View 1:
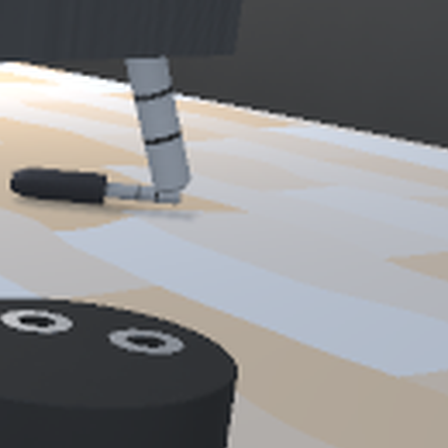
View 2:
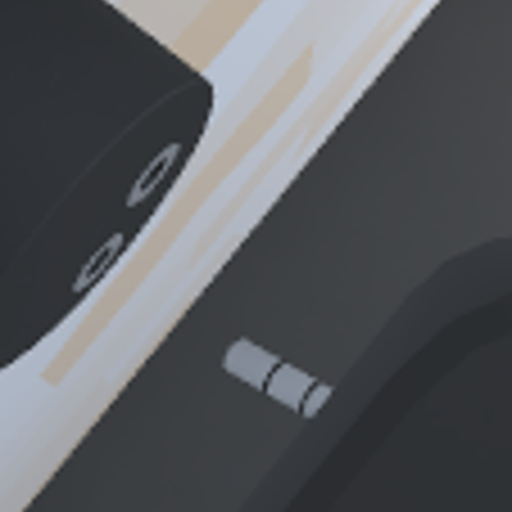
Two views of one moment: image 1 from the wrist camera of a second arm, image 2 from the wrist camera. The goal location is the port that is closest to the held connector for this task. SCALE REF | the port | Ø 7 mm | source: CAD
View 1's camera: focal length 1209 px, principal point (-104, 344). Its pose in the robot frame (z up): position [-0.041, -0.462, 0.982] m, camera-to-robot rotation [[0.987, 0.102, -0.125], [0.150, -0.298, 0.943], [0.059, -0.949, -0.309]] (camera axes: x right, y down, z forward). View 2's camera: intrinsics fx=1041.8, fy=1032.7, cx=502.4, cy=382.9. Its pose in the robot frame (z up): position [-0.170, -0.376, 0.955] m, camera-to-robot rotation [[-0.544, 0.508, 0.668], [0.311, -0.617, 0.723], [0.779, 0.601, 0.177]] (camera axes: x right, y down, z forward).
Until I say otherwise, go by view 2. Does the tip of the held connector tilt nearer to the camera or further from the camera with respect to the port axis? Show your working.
If it were straight, the held connector would be seen about 88° from end-on
It's seen about 68° from end-on
Its rear end leans 88 - 68 = 20° nearer to the camera, so its tip points further from the camera
=> further
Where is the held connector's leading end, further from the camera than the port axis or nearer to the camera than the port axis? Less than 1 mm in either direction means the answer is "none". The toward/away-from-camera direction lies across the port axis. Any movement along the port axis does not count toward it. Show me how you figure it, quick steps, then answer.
View 2: tip at (231, 352), port at (98, 262)
View 1: tip at (173, 188), port at (146, 341)
Let g be the gap along the axis, d the offset away from view 2's camera, and s the offset downward in view 2
s ≈ -0.9 mm
In view 2 it looks 26.8 mm out along the axis: 0.98 g + 0.18 d = 26.8
In view 1 it looks 1.2 mm across the axis (right is positive): 0.72 d + 0.7 s = 1.2
Solving: g = 26.9 mm, d = 2.5 mm
=> further
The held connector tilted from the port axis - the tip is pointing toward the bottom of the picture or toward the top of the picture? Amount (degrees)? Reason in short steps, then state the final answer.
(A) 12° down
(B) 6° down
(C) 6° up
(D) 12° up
Tip at (231, 352)
10 mm back along its center line: (278, 379)
If it were straight, that would be at (277, 385)
The difference has a component of 5.7 px toward the top of the picture
At about 5.63 px/mm, that's 5.7 / 5.63 = 1.0 mm
Its rear end leans asin(1.0 / 10) = 6° that way, so its tip points toward the bottom of the picture
=> B
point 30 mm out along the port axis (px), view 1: (168, 170)
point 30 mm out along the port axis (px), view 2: (243, 367)
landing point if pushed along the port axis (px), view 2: (104, 259)
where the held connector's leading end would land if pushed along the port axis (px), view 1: (153, 338)
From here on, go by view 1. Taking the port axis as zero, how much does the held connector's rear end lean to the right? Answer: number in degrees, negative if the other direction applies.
-18
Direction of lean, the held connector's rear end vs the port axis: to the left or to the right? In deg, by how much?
18° left
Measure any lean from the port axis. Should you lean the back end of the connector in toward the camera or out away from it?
away
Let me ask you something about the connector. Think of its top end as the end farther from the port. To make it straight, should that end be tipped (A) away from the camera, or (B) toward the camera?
A
